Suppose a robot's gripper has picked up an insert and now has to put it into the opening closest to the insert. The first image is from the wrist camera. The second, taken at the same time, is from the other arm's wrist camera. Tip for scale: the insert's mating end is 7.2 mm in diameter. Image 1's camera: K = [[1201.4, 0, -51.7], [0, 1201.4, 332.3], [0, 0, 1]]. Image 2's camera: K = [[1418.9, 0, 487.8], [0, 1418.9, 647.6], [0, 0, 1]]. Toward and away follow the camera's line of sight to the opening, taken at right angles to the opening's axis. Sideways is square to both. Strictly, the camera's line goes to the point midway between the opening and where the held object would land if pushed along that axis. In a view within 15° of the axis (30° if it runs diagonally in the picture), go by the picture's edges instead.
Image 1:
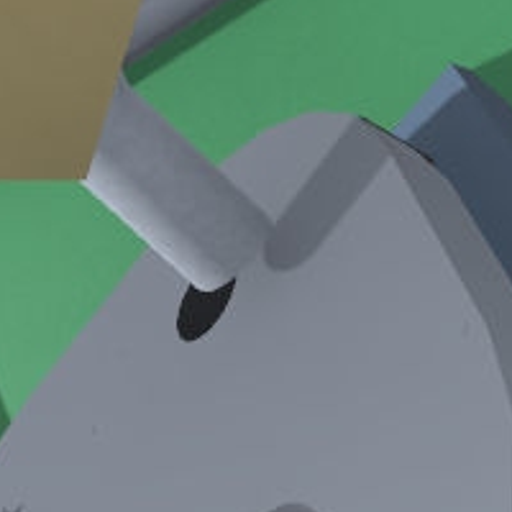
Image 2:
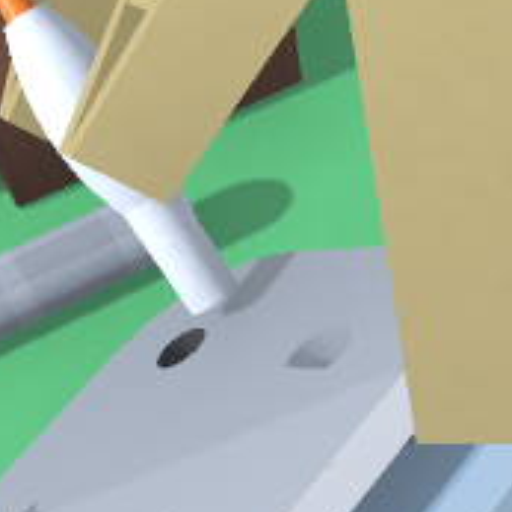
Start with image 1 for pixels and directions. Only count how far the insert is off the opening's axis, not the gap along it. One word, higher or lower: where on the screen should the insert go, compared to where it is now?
lower
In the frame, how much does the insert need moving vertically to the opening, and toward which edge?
3.8 mm, toward the bottom edge
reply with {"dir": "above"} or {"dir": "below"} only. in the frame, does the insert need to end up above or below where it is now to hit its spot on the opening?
{"dir": "below"}
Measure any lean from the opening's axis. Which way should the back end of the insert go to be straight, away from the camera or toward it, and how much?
Toward the camera, 7 degrees.
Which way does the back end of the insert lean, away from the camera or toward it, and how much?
Away from the camera, 7 degrees.
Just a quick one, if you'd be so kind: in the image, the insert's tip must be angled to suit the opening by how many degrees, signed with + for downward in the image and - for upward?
-14°
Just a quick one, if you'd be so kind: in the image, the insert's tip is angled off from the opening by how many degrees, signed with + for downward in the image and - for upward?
+14°
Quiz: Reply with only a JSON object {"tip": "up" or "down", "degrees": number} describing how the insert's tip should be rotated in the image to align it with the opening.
{"tip": "up", "degrees": 14}
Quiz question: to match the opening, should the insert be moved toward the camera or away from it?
Away from it
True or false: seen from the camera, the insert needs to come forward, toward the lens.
False
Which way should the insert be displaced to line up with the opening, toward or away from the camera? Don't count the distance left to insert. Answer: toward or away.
away
